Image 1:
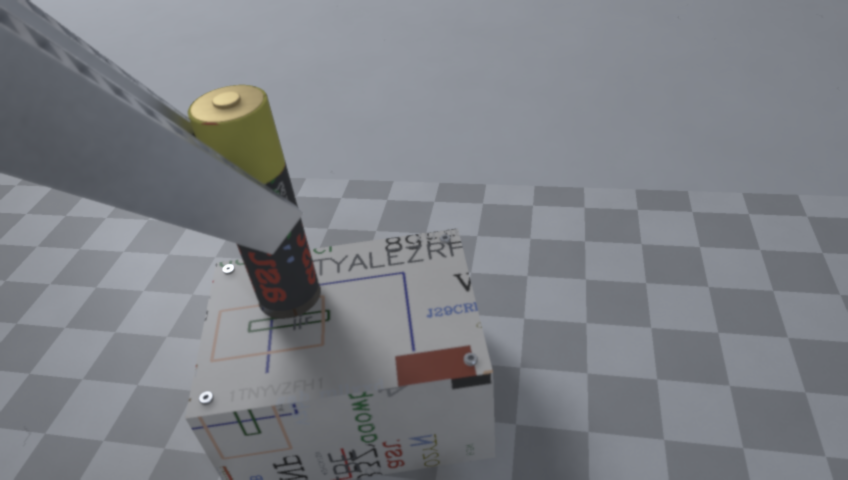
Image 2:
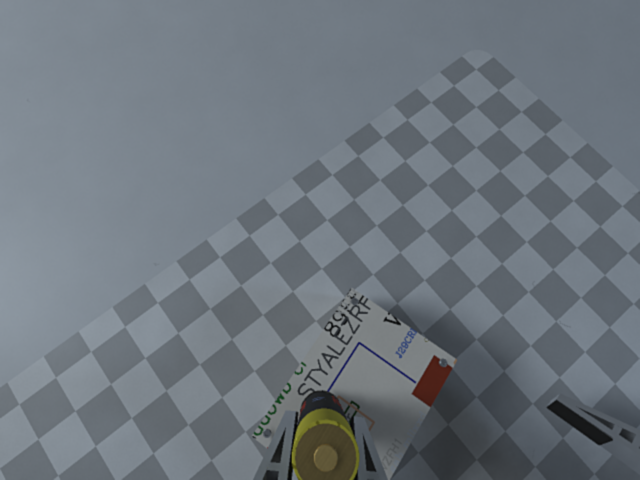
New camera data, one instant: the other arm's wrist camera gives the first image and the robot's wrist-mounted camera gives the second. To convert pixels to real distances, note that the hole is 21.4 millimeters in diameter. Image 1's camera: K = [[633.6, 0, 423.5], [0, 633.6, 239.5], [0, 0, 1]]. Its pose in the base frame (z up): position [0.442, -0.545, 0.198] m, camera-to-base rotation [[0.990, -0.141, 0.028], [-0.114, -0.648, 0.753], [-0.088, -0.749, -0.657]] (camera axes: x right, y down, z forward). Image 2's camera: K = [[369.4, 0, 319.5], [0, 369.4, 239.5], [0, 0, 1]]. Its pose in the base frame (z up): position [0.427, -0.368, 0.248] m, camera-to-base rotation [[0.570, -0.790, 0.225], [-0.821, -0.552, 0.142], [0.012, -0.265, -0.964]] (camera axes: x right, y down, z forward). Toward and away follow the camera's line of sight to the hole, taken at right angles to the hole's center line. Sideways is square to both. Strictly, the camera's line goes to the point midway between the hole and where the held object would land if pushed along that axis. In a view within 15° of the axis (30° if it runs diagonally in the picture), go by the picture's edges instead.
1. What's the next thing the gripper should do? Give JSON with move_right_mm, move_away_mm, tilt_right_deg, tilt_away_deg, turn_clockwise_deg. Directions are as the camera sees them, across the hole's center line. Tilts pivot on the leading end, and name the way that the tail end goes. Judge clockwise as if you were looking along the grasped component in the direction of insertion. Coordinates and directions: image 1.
{"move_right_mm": -0.1, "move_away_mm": 0.2, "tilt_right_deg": 0, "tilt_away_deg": 0, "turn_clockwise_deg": 0}
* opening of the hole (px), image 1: (289, 295)
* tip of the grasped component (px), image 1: (287, 288)
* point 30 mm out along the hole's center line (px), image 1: (267, 227)
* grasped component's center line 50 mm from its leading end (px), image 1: (247, 165)
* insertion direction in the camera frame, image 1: [0.09, 0.75, 0.66]
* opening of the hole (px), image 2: (321, 413)
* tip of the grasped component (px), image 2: (321, 414)
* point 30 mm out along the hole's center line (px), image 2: (322, 426)
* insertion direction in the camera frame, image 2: [-0.01, 0.27, 0.96]
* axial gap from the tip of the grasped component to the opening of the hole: 0.3 cm
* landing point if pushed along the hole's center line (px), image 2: (321, 413)
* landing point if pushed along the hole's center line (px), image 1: (289, 295)

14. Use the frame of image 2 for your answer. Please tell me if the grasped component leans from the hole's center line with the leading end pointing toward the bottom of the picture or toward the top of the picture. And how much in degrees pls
0°
